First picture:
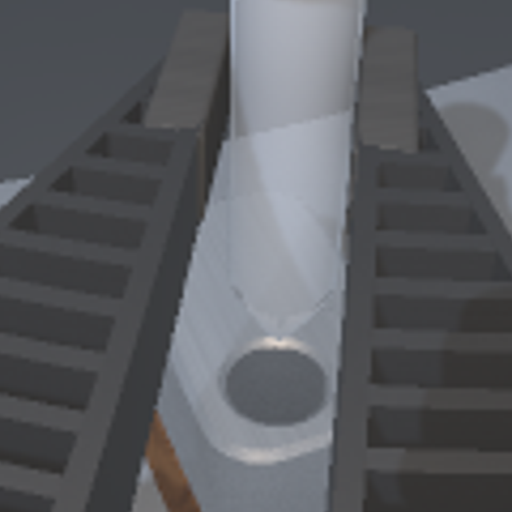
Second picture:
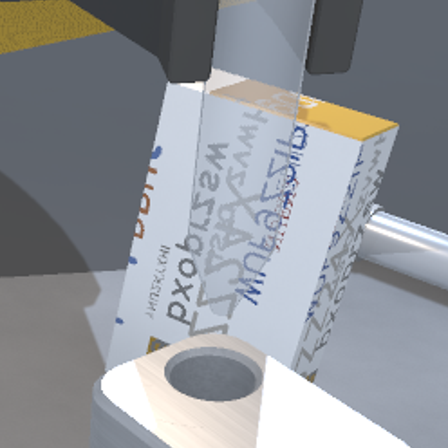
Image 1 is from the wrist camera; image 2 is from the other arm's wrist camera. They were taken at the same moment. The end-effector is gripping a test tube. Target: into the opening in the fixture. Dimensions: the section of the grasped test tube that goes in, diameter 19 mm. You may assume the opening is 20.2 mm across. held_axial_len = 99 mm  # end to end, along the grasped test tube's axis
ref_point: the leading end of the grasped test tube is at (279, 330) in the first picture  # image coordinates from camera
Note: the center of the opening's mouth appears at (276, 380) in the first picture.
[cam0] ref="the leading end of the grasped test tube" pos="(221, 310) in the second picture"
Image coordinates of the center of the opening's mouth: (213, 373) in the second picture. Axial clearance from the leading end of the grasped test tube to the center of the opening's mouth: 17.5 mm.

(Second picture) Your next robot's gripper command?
It's lined up and straight, so guide it straight in.

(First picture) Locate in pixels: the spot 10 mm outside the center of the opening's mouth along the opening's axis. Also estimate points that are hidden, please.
(278, 353)

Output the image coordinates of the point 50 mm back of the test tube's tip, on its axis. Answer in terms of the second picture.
(250, 95)

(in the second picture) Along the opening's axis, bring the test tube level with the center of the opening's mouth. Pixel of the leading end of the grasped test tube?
(213, 374)

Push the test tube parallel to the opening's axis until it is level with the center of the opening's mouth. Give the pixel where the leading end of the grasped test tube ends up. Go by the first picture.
(277, 379)
